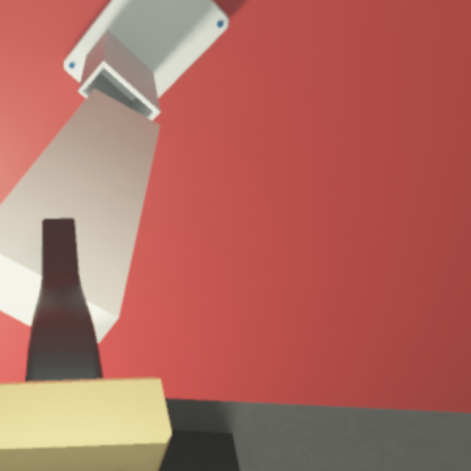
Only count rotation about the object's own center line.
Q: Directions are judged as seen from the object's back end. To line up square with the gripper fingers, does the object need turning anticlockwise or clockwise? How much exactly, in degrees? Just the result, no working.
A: anticlockwise, 23°
